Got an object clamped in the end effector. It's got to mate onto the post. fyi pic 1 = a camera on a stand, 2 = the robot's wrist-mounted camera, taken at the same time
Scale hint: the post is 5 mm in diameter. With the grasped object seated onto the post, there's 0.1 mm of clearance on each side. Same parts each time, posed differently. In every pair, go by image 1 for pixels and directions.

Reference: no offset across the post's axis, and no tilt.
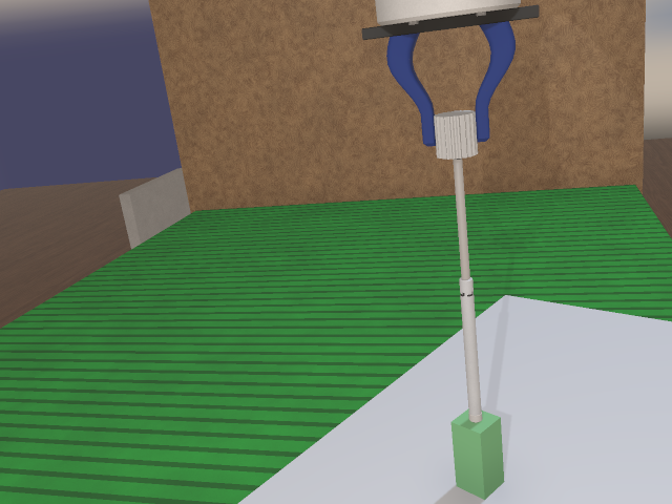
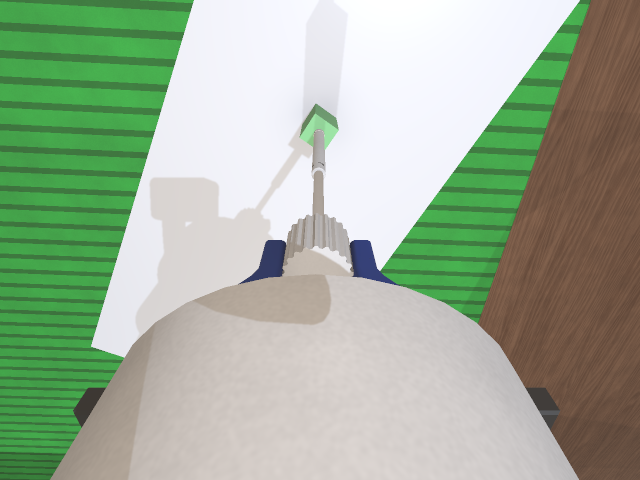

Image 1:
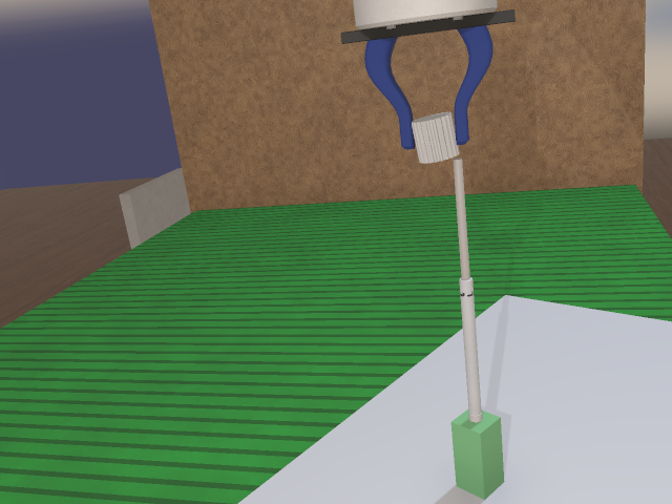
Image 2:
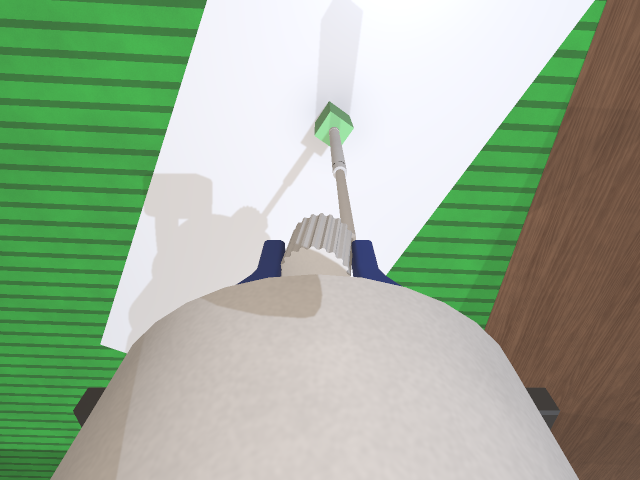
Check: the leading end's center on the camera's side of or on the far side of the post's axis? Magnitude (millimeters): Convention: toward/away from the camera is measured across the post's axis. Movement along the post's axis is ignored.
0.4 mm to the far side

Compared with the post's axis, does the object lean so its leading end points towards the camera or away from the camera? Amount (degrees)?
0°

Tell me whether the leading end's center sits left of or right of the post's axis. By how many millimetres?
9.9 mm left

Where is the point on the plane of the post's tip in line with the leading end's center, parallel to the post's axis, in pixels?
[439, 160]

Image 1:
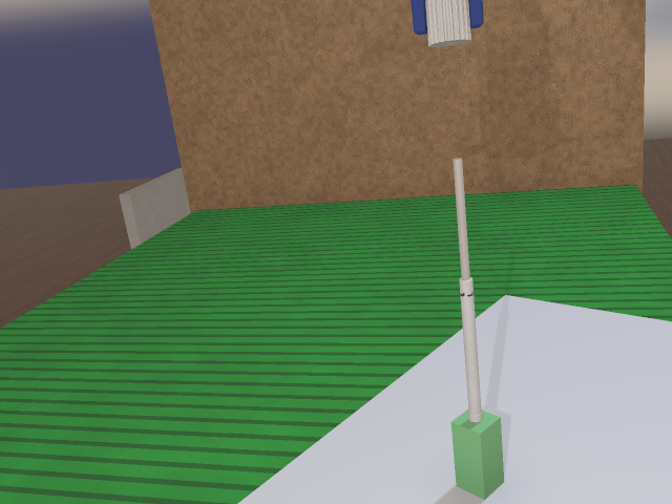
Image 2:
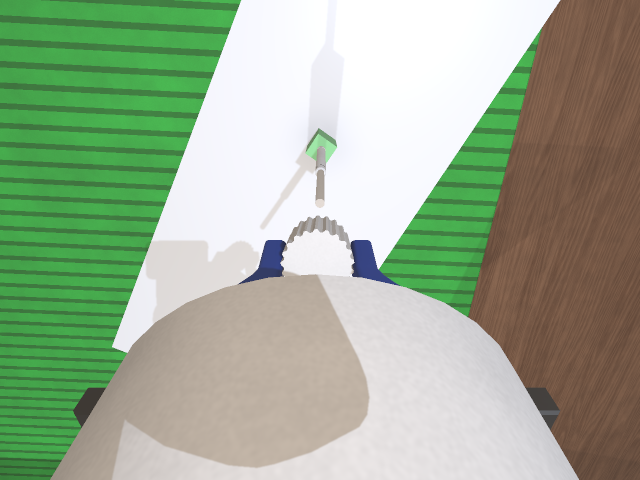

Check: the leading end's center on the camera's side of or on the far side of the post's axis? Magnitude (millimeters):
3.2 mm to the far side

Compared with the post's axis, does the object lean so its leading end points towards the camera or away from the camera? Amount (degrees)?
9° towards

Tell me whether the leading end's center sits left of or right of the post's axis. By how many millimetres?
0.3 mm right

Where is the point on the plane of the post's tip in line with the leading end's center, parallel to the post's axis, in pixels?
[457, 157]

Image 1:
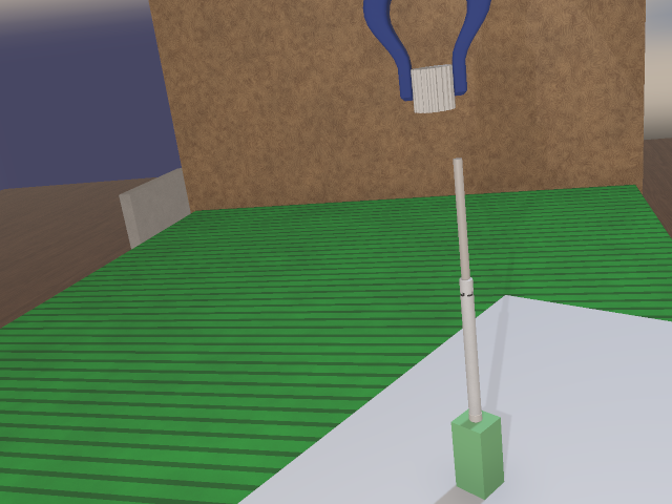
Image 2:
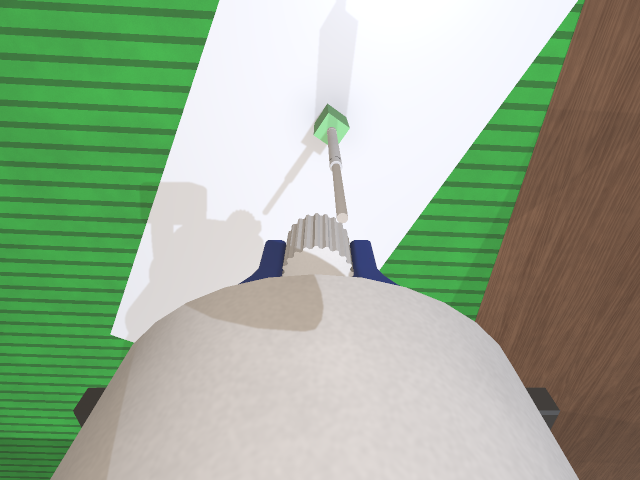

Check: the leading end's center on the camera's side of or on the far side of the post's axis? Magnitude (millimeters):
4.7 mm to the far side

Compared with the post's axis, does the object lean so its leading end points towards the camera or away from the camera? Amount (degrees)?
0°

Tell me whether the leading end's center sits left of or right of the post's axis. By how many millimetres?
10.3 mm left

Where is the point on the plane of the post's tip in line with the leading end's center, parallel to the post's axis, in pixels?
[438, 159]
